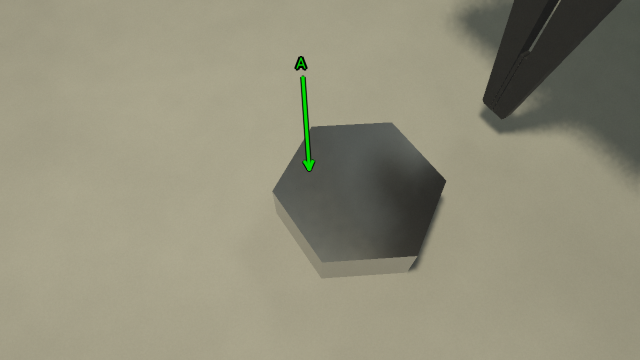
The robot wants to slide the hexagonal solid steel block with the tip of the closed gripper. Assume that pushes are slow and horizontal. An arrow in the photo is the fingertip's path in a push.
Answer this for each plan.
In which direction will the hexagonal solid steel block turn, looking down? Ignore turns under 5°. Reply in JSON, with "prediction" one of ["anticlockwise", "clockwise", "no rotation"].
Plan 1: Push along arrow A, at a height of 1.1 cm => {"prediction": "anticlockwise"}
